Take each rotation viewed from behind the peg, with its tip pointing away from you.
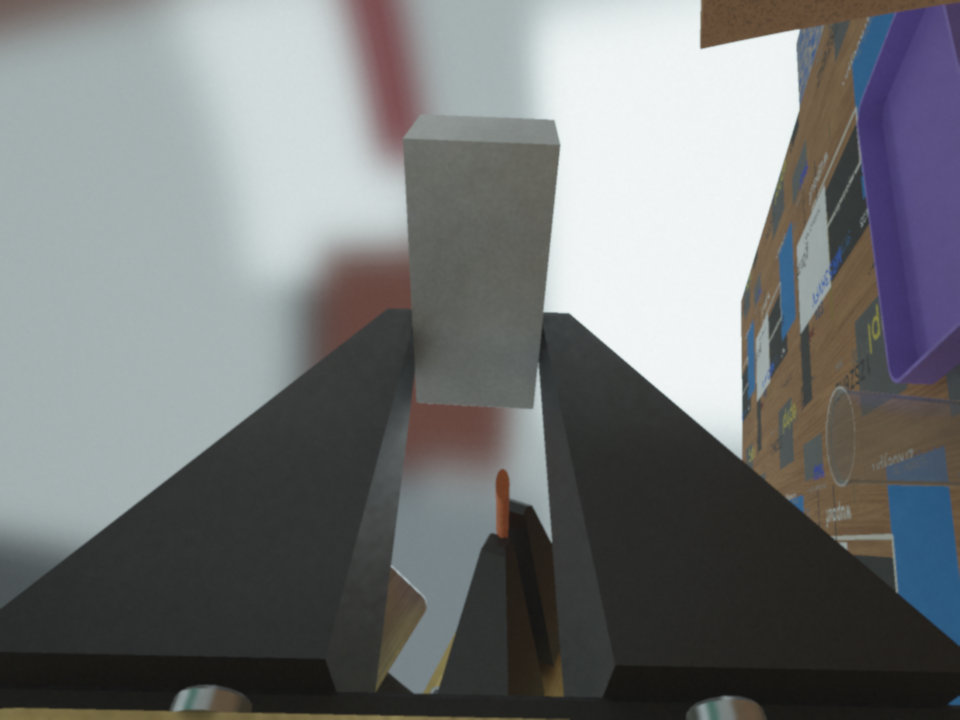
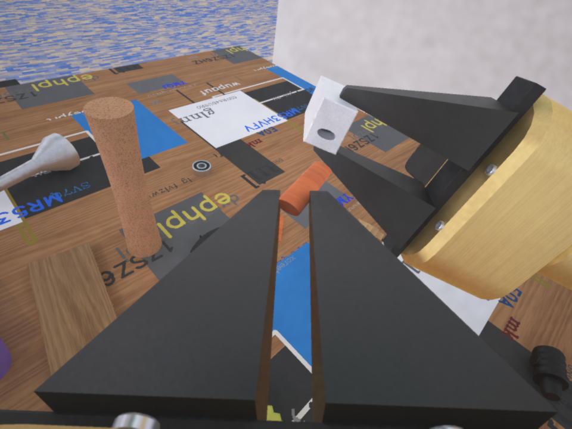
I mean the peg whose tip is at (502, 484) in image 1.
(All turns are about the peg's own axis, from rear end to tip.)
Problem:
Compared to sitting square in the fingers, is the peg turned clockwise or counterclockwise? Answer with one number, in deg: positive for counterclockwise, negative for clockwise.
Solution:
-24.4
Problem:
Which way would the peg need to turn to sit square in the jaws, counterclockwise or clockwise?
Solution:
Counterclockwise
